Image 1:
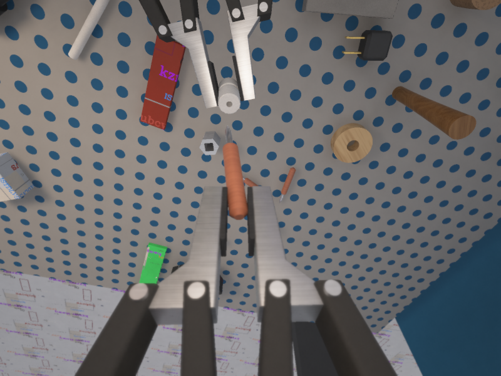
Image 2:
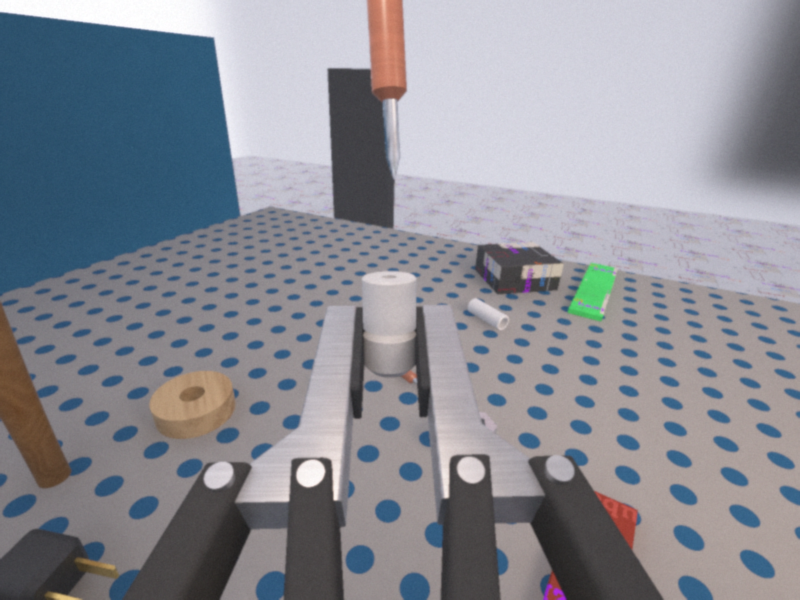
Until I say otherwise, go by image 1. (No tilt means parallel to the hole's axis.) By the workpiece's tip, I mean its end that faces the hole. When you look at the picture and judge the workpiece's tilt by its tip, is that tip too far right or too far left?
The tip is too far left.
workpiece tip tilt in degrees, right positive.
-3.9
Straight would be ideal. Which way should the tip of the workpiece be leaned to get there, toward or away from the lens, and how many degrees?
Away from the lens, 5.0°
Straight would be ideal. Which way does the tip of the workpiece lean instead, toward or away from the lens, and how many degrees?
Toward the lens, 5.0°
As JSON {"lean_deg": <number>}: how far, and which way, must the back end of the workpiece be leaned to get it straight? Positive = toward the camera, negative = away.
{"lean_deg": 5.0}
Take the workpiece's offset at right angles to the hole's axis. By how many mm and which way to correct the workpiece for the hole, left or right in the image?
1.4 mm right
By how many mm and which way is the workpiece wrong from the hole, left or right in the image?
1.4 mm left
